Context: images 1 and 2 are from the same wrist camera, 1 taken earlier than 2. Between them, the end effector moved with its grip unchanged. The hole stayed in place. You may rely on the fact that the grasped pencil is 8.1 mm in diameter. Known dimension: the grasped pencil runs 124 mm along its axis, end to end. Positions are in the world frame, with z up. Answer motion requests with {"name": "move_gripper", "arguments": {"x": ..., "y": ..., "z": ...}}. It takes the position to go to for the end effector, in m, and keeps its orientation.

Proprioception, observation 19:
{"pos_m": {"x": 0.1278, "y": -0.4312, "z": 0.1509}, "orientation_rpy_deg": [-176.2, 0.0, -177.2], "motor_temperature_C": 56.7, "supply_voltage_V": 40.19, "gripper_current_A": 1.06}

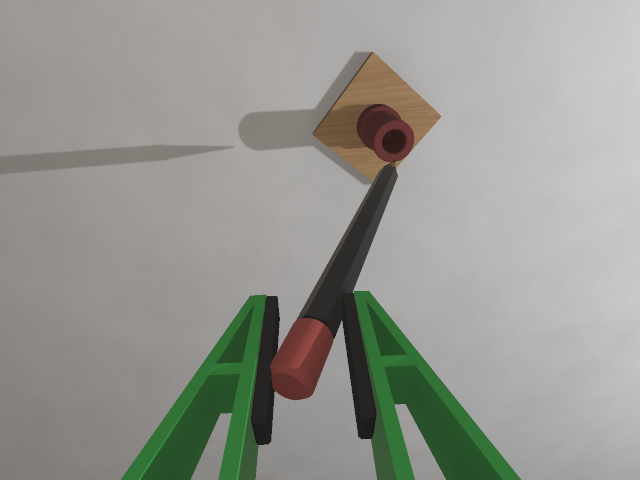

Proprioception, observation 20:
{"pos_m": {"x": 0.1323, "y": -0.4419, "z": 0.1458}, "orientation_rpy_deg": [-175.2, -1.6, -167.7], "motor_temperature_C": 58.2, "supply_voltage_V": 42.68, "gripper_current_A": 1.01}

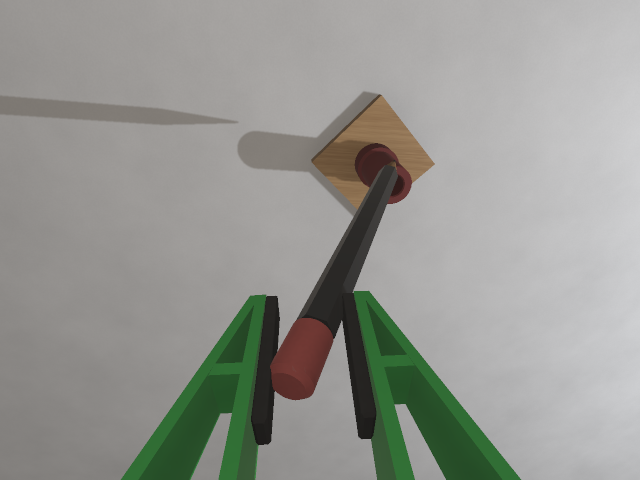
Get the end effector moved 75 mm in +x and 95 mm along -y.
{"name": "move_gripper", "arguments": {"x": 0.2073, "y": -0.5369, "z": 0.1458}}
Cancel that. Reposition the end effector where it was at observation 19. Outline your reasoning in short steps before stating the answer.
Now at {"x": 0.1323, "y": -0.4419, "z": 0.1458}
Move by {"x": -0.0045, "y": 0.0107, "z": 0.0051}
x: 0.1323 - 0.0045 = 0.1278
y: -0.4419 + 0.0107 = -0.4312
z: 0.1458 + 0.0051 = 0.1509
So: {"name": "move_gripper", "arguments": {"x": 0.1278, "y": -0.4312, "z": 0.1509}}
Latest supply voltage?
42.68 V
